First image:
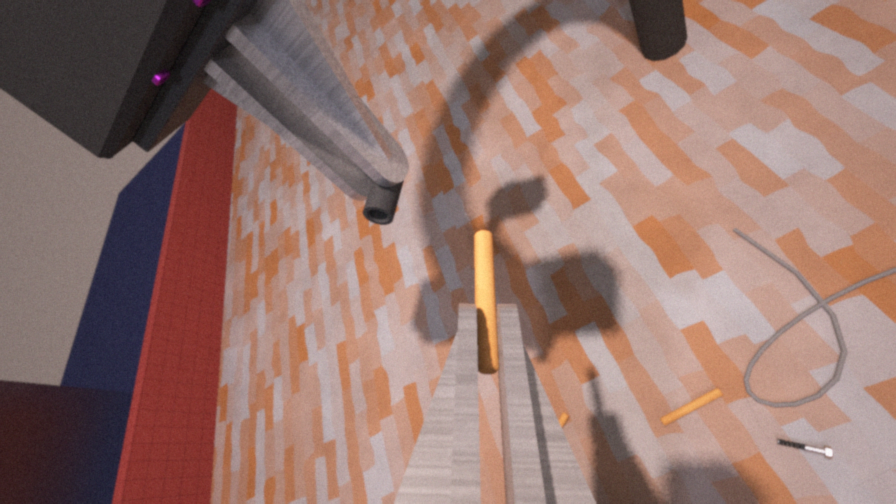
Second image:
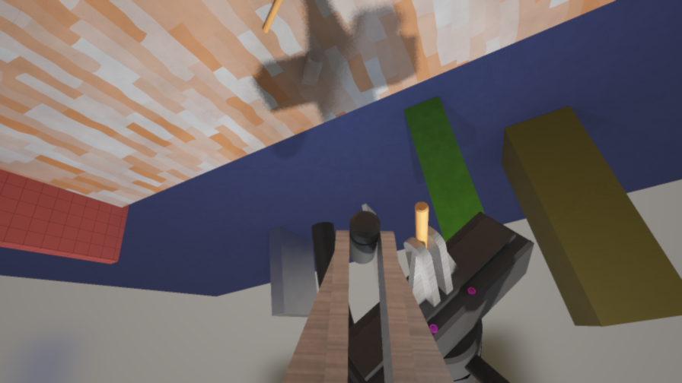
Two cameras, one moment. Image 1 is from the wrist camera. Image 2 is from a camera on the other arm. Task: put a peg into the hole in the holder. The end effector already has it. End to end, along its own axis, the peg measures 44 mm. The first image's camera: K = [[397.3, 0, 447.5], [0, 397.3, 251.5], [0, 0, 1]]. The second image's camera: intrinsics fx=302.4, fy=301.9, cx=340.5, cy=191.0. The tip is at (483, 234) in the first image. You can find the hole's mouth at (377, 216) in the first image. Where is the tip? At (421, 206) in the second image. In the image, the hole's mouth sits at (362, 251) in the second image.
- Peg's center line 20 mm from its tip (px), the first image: (485, 288)
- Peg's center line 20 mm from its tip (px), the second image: (421, 228)

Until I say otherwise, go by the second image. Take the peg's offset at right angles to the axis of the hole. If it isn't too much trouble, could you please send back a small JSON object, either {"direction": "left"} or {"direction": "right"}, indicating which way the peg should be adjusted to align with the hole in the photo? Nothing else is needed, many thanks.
{"direction": "left"}

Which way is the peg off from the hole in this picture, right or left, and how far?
Right, 18.2 mm
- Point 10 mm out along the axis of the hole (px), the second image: (360, 261)
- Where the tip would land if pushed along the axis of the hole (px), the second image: (422, 203)
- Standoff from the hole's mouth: 2.2 mm

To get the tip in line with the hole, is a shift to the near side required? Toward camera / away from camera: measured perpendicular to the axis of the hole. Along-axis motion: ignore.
Yes

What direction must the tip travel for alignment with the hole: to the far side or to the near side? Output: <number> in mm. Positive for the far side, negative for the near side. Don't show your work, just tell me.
-29.6
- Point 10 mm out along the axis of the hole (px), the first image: (370, 242)
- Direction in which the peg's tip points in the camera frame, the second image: [-0.21, -0.58, -0.79]
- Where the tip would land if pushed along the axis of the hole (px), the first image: (484, 229)

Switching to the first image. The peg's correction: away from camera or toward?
Away from the camera.
